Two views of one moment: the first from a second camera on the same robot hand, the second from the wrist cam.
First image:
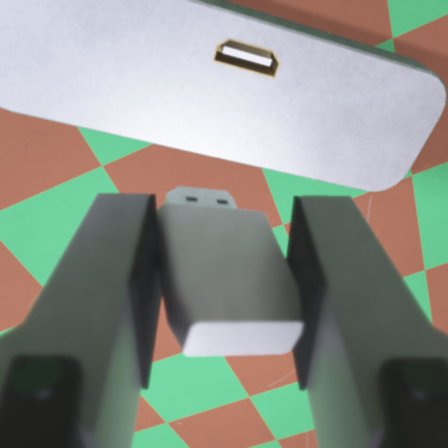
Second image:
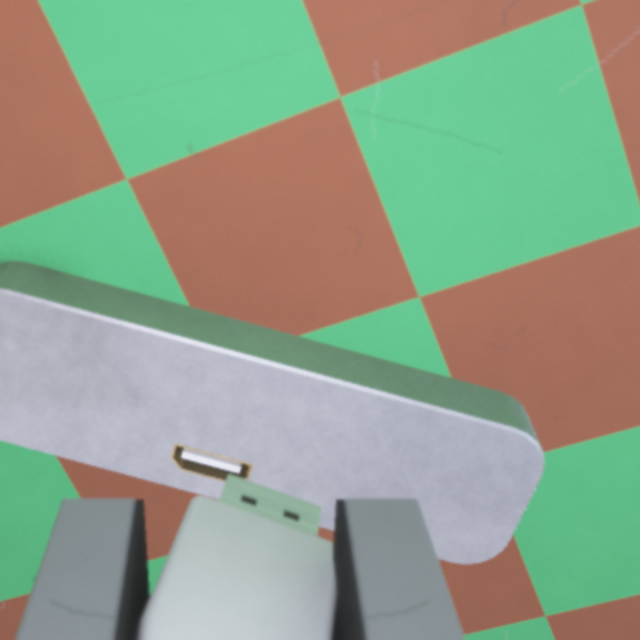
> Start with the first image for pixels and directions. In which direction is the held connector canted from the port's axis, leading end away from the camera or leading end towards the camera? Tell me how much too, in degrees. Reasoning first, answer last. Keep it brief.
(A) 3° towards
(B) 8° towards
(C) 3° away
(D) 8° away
If it were straight, the held connector would be seen about 30° from end-on
It's seen about 38° from end-on
Its rear end leans 38 - 30 = 8° away from the camera, so its leading end points towards the camera
So: B
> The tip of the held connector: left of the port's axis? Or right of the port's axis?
Left
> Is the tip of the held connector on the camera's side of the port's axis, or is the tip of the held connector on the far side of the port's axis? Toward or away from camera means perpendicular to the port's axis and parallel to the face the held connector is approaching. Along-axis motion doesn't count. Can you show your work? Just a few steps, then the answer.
The first image: leading end at (200, 197), port at (247, 57)
The second image: leading end at (271, 501), port at (210, 465)
Let g be the gap along the axis, d the offset away from the first image's camera, and s the offset to the right in the first image
s ≈ -16.6 mm
In the first image it looks 18.1 mm out along the axis: 0.29 g + 0.93 d + 0.23 s = 18.1
In the second image it looks 3.4 mm out along the axis: 0.66 g - 0.69 d + 0.29 s = 3.4
Solving: g = 28.0 mm, d = 14.8 mm
So: Far side
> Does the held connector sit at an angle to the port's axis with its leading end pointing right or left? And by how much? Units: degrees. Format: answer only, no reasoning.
Left, 6°
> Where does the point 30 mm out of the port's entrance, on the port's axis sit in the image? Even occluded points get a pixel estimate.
(270, 107)
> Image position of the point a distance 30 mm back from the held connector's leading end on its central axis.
(235, 309)
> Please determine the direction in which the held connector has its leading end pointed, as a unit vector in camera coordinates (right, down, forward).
[-0.21, -0.72, 0.67]
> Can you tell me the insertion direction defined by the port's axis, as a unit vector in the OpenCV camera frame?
[-0.08, -0.65, 0.75]
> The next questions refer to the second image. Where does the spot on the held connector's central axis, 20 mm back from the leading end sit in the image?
(243, 607)
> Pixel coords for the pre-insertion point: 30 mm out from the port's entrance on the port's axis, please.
(187, 603)
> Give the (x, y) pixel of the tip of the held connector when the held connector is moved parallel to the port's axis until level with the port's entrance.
(278, 384)
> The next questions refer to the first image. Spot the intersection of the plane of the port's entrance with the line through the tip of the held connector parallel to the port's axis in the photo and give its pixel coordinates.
(194, 138)
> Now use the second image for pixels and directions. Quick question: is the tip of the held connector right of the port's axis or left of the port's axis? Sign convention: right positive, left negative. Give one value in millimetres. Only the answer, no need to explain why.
10.5
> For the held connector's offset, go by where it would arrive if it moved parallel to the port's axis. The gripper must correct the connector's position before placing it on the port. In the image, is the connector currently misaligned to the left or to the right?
To the right
